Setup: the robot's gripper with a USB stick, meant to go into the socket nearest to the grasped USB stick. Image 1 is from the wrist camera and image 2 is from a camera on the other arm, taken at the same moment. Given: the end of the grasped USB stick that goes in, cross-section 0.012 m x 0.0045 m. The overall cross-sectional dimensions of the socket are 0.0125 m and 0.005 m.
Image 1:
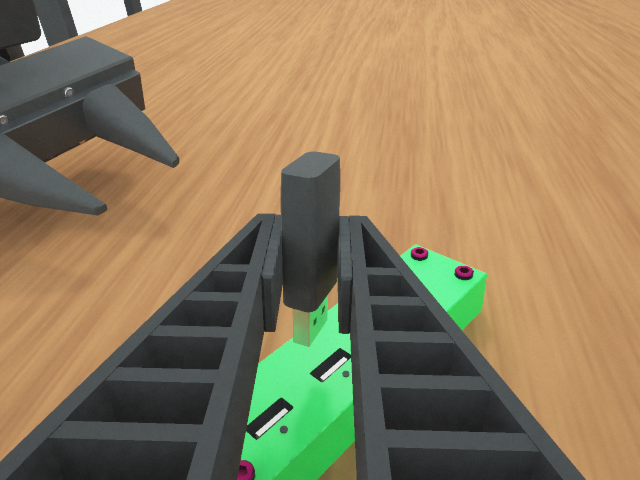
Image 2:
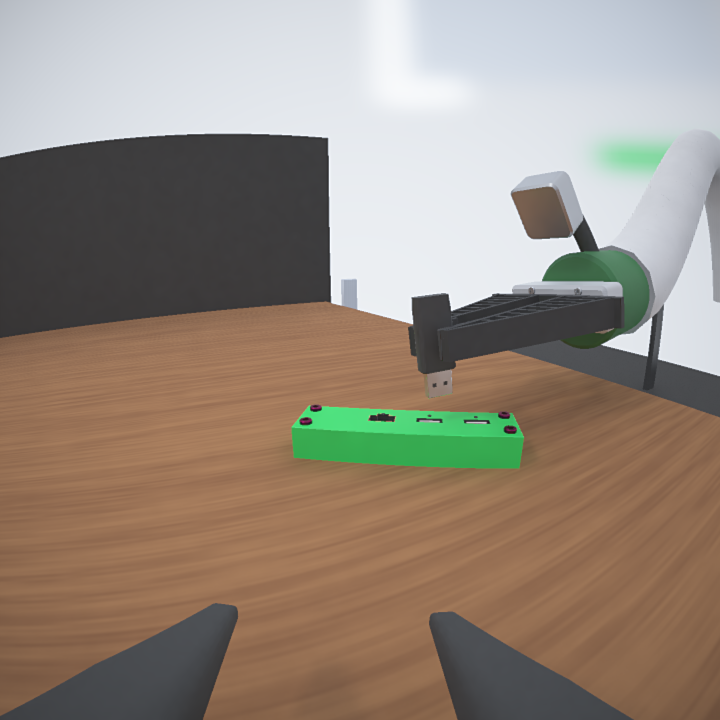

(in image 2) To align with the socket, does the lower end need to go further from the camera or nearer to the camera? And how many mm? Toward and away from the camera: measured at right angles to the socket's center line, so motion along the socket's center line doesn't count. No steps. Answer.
further, 2 mm
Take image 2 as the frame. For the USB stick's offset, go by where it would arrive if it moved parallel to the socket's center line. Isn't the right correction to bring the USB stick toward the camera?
No
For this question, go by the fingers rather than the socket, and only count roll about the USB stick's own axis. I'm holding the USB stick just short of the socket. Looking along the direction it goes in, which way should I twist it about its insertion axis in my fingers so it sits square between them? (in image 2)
Counterclockwise
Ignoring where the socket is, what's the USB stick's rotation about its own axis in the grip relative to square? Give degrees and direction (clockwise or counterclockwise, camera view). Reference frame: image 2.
22° clockwise
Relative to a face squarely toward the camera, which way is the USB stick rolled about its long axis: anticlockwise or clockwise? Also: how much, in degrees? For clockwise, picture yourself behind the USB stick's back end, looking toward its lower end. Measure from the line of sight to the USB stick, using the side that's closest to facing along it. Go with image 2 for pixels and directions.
anticlockwise, 20°
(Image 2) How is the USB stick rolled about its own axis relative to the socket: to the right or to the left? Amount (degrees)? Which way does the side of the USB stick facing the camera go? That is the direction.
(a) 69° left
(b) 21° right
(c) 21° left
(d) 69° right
b
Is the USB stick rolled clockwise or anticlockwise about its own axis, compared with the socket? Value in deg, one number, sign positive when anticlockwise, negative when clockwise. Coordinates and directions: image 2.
21
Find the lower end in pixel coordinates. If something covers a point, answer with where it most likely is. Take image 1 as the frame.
(310,331)
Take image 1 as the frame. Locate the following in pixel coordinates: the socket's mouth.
(331,364)
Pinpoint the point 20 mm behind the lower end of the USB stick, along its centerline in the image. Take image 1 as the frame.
(311,264)
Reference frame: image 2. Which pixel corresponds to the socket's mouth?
(429,420)
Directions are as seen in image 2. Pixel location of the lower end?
(439,394)
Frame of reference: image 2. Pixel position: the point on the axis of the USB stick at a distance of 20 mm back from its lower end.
(435,352)
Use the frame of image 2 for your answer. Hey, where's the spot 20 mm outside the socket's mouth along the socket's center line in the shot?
(431,379)
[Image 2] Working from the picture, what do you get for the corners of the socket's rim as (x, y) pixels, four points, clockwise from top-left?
(416,417), (442,418), (442,422), (416,421)
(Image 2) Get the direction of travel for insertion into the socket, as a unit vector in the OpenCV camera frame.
[0.02, 0.97, 0.25]
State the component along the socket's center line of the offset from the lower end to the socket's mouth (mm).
14 mm
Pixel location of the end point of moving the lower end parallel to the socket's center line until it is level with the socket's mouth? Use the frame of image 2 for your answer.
(437,422)
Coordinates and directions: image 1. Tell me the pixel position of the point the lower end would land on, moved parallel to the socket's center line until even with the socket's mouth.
(314,368)
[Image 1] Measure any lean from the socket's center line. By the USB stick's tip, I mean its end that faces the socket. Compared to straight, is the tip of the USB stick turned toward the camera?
Yes
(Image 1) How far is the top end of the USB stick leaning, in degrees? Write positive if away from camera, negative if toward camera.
+4°
